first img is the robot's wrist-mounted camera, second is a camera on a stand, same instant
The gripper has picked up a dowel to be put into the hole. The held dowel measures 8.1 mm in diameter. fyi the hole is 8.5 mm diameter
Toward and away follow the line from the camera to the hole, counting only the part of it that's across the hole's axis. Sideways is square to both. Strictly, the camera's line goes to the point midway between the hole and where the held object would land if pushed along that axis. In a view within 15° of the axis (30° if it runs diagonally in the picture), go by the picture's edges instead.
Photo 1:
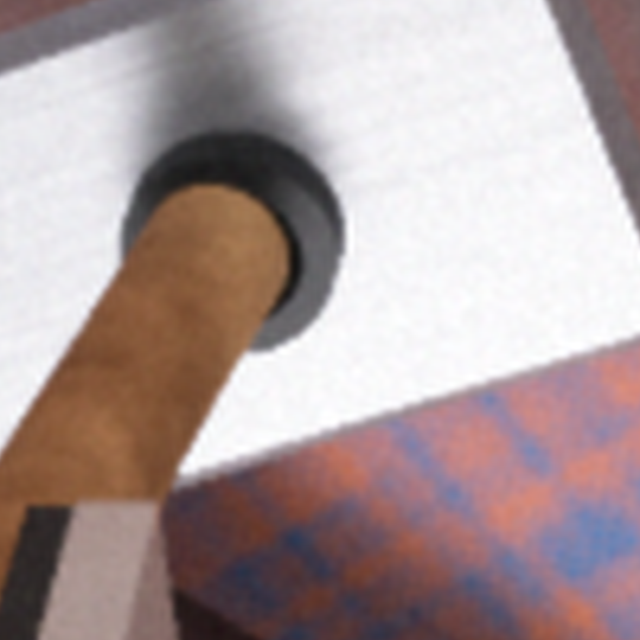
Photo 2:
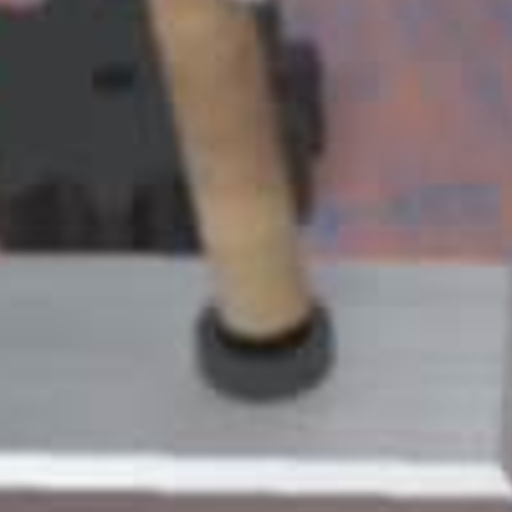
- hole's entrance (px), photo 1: [227, 259]
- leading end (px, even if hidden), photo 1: [222, 243]
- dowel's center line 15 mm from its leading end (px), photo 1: [140, 379]
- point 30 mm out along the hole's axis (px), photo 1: [133, 561]
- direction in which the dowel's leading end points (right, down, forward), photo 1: [0.07, -0.60, 0.80]
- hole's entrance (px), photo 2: [263, 328]
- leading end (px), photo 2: [268, 315]
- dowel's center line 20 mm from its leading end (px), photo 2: [228, 131]
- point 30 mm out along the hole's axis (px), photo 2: [244, 57]
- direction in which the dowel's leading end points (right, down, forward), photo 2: [0.17, 0.75, 0.64]
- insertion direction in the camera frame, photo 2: [0.05, 0.72, 0.69]
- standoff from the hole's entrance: 0.5 mm
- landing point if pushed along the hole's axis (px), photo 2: [268, 319]
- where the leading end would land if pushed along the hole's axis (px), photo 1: [224, 238]
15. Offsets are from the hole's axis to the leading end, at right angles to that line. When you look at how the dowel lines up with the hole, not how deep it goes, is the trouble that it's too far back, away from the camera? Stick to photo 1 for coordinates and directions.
No
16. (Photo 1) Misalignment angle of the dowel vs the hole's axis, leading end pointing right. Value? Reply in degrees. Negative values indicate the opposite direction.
+7.2
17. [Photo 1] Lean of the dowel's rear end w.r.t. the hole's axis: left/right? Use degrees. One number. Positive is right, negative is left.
-7.2
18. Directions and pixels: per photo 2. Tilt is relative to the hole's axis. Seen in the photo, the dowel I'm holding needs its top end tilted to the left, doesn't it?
No
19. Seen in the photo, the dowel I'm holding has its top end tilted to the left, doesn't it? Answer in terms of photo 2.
Yes
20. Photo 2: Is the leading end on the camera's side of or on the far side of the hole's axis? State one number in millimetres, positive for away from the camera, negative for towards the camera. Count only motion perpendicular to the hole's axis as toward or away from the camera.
+1.2
